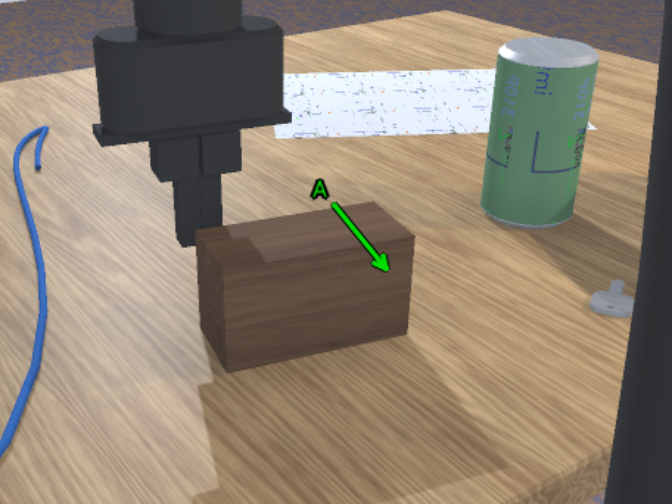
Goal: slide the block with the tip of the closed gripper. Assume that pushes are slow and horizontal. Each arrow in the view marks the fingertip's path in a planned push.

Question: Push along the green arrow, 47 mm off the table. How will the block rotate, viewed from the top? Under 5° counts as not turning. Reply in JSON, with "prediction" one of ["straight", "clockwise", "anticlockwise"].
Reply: {"prediction": "clockwise"}
